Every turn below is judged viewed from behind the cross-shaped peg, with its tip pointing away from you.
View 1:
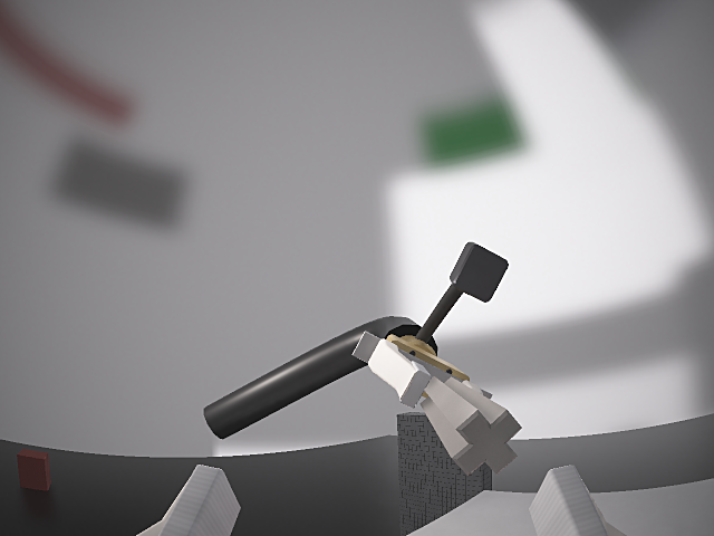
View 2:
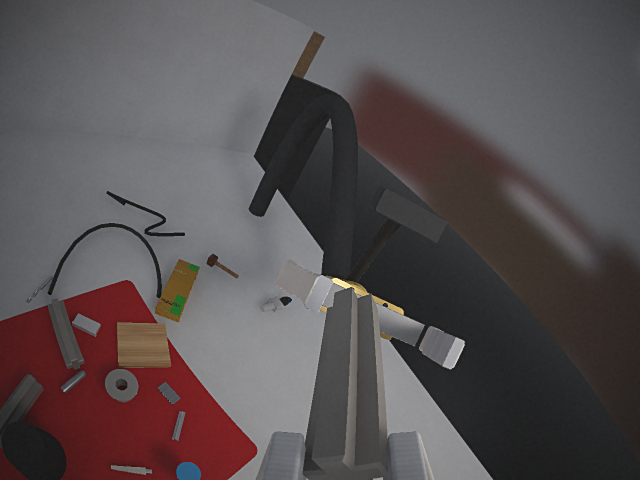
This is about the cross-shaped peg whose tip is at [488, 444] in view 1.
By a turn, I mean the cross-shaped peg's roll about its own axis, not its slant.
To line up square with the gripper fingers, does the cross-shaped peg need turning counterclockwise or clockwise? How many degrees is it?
Clockwise, 22.1°
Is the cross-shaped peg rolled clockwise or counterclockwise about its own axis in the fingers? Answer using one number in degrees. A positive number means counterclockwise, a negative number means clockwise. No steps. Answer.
22.1
